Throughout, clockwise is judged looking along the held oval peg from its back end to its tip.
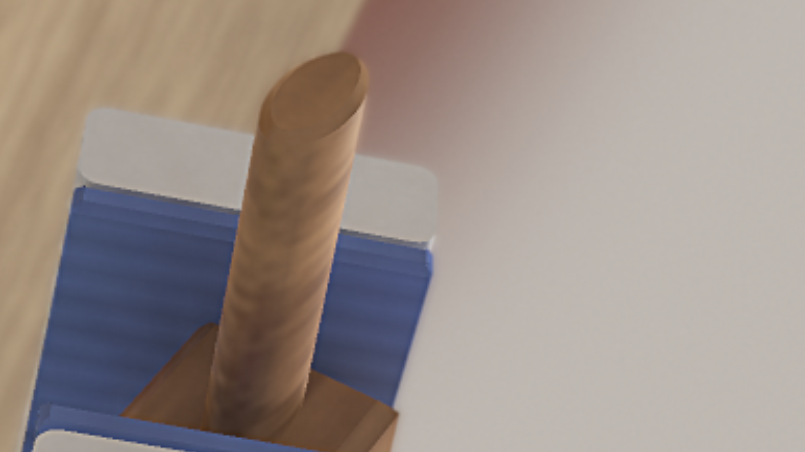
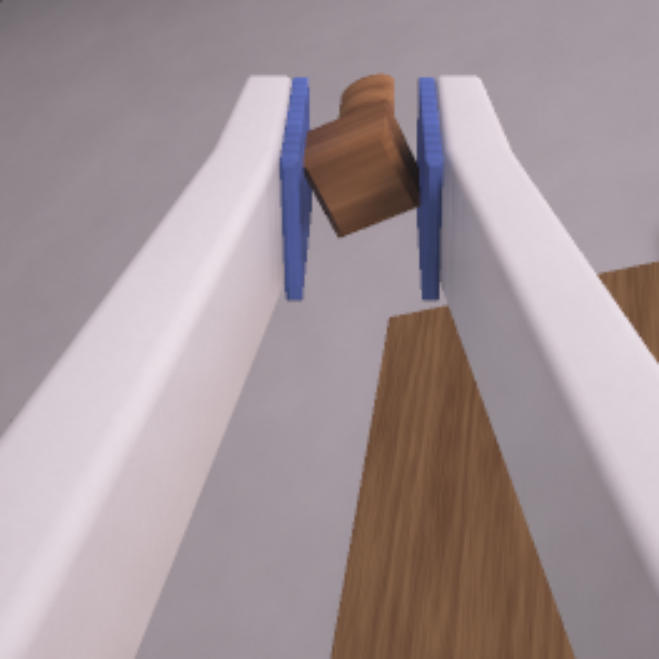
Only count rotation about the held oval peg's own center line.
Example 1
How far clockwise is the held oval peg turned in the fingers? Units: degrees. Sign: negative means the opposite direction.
-25
